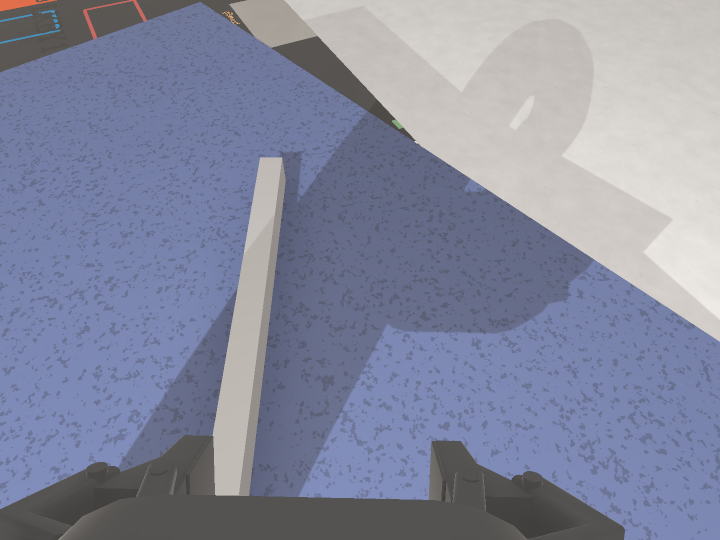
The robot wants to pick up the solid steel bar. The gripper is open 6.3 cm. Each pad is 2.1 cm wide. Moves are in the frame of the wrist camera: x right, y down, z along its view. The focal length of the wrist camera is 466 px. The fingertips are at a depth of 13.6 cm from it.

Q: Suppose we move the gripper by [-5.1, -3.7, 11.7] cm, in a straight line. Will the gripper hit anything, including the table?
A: No.

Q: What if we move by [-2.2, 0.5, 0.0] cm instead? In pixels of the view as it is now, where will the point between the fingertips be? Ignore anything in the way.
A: [245, 489]

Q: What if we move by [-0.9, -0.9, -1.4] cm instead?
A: [283, 460]
